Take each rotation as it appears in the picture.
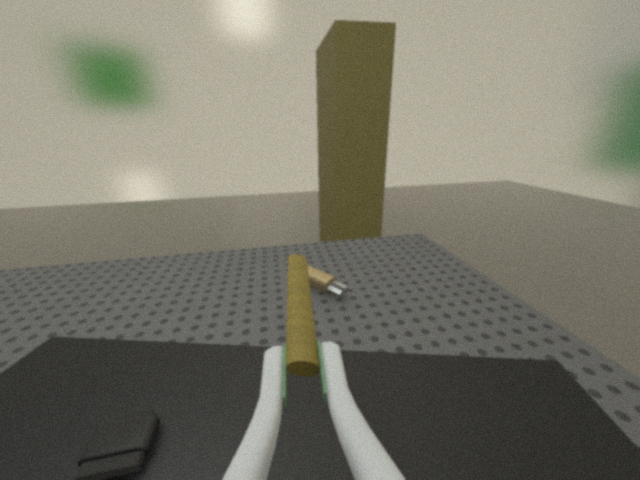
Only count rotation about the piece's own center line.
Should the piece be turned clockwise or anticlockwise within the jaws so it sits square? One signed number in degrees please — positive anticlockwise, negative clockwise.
18
